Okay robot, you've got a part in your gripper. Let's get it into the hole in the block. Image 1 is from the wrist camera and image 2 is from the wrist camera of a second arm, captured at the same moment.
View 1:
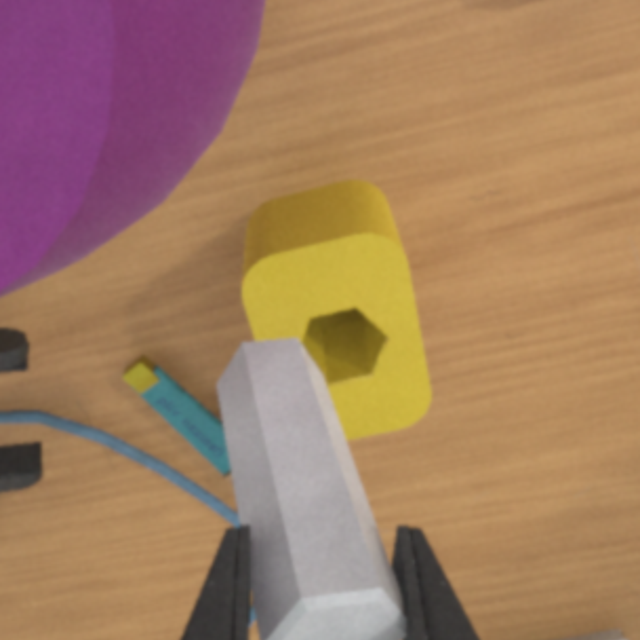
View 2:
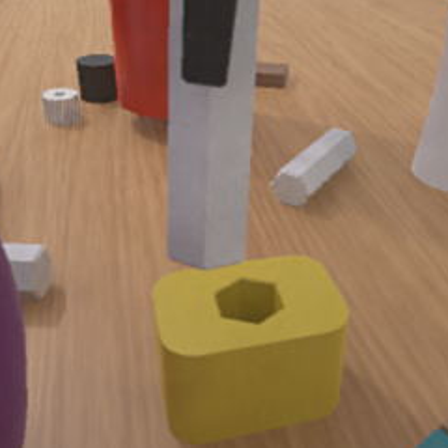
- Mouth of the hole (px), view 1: x=341, y=348
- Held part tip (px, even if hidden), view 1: x=269, y=375
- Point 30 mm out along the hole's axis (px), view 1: x=351, y=418
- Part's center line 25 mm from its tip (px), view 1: x=289, y=453
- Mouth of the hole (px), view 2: x=249, y=299
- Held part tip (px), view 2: x=207, y=253
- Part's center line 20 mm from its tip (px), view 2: x=210, y=181
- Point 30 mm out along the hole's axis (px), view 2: x=250, y=217
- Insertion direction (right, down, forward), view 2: [-0.04, 0.87, 0.49]
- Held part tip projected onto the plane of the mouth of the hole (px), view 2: x=209, y=338
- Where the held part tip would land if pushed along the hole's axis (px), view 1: x=269, y=309

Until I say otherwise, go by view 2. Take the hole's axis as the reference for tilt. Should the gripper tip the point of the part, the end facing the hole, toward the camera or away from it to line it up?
Away from it

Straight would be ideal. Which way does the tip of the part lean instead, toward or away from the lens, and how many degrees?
Toward the lens, 8.9°

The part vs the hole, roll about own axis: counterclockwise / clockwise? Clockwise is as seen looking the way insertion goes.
Clockwise

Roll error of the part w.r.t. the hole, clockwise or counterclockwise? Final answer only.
Clockwise

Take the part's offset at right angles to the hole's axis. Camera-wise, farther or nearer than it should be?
Nearer

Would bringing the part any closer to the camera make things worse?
Yes

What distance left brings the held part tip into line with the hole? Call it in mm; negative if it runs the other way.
-11.9

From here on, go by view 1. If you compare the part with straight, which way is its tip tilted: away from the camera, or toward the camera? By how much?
Toward the camera, 3.2 degrees
